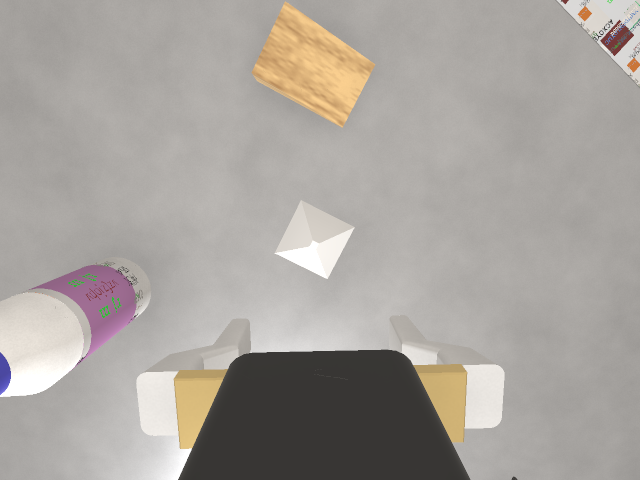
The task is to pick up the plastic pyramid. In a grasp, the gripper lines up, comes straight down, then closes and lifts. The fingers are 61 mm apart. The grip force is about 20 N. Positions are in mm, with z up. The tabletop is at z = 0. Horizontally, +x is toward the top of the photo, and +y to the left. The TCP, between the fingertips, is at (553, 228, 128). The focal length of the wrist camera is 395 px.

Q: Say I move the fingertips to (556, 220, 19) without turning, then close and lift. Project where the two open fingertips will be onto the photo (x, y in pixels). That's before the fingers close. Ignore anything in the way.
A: (286, 269) and (372, 267)

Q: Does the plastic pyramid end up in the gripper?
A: No
